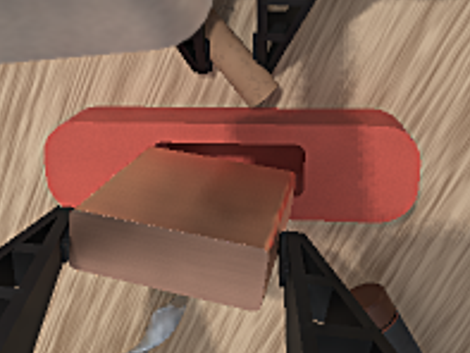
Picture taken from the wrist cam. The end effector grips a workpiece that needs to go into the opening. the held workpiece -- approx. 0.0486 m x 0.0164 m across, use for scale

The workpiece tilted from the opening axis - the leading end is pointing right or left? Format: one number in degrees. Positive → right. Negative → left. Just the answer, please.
7
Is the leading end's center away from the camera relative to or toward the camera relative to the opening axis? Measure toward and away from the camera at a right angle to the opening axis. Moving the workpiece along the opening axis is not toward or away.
Away
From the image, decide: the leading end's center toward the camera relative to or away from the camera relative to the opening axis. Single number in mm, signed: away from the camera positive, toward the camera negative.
1.5
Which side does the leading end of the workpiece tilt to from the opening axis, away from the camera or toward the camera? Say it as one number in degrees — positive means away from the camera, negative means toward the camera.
-3
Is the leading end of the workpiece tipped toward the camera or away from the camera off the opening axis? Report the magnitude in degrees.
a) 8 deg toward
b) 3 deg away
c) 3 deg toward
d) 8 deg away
c
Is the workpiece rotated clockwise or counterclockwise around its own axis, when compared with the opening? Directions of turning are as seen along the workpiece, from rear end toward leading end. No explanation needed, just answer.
Clockwise
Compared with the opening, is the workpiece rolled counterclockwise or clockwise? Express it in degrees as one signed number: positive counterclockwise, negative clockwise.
-7
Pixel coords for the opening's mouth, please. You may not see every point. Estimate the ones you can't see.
(227, 169)
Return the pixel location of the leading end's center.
(216, 182)
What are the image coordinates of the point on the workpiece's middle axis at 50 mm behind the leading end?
(166, 254)
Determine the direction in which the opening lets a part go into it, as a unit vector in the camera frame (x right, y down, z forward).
[0.14, -0.29, 0.95]
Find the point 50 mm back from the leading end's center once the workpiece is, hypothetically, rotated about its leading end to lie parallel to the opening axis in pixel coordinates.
(193, 255)
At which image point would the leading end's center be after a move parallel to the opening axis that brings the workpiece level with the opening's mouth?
(220, 171)
